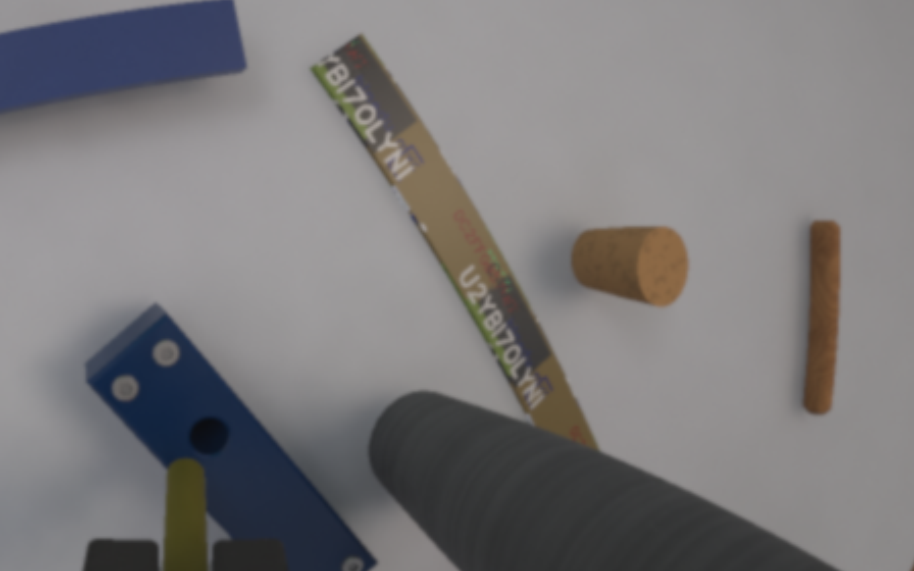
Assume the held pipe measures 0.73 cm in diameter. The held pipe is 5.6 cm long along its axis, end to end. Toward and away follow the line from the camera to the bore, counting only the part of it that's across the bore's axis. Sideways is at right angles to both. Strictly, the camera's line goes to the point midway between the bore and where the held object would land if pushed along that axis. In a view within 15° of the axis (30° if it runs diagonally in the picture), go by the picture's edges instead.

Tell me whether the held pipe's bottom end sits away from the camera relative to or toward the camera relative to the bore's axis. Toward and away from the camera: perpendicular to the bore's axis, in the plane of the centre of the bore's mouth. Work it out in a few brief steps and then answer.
Tip at (185, 474), bore at (209, 437)
Gap along the axis ≈ 1.0 mm
Pushed straight in, it lands at (184, 472)
Its miss has a component of 20.4 px away from the camera
Scale that way ≈ 4.8 px/mm
Offset = 20.4 / 4.8 = 4.2 mm
Final answer: away
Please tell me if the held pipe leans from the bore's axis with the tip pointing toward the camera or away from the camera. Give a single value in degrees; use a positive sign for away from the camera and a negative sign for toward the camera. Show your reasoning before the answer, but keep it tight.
Tip at (185, 474)
30 mm back along its center line: (185, 570)
If it were straight, that would be at (214, 540)
The difference has a component of 15.6 px away from the camera
At about 5.61 px/mm, that's 15.6 / 5.61 = 2.8 mm
Its rear end leans asin(2.8 / 30) = 5° that way, so its tip points toward the camera
Final answer: -5
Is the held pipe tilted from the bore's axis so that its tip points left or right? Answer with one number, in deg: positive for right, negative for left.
12
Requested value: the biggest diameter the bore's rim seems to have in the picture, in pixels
39 px
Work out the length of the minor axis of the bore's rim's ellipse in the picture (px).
37 px
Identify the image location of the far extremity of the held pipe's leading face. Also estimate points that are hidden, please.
(193, 489)
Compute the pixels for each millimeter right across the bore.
5.2
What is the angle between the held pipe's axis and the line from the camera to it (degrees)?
30°
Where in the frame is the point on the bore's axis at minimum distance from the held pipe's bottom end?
(210, 438)
